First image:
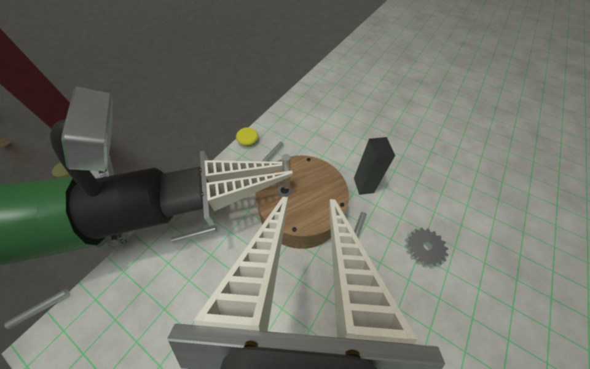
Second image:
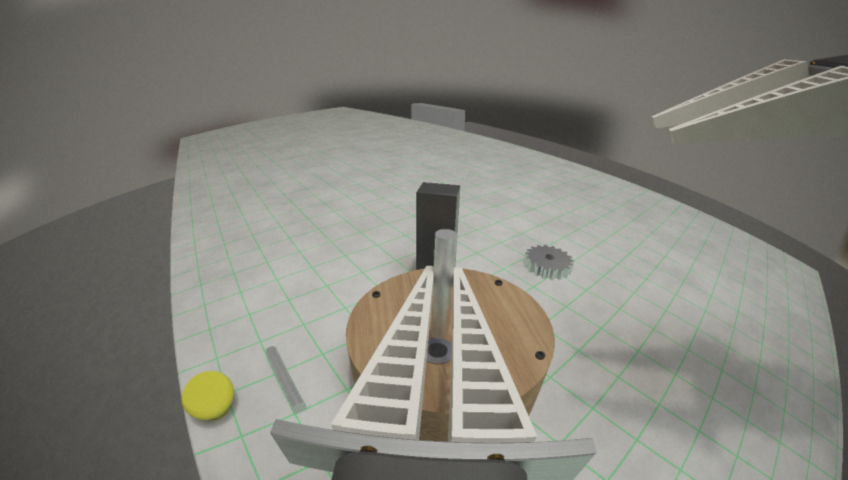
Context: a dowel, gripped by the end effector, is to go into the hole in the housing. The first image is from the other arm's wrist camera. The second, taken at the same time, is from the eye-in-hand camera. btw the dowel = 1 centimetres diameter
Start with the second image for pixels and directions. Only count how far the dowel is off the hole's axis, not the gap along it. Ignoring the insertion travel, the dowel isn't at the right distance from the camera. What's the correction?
Bring it closer to the camera.

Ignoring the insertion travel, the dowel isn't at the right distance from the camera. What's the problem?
It's too far from the camera.

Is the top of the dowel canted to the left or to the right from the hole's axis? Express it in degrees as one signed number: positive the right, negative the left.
+1

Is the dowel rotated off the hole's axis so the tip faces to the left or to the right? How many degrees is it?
left, 1 deg

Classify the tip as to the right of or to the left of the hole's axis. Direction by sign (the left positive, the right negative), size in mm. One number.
-0.7

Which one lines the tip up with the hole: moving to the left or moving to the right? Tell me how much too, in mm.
left, 0.7 mm
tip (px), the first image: (286, 185)
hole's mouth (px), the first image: (284, 190)
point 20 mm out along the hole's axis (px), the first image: (284, 182)
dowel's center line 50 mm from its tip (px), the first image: (286, 163)
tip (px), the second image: (439, 332)
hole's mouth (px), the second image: (437, 350)
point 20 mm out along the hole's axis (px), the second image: (438, 324)
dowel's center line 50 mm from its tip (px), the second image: (444, 256)
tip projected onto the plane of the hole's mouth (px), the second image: (438, 346)
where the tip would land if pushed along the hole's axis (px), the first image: (286, 190)
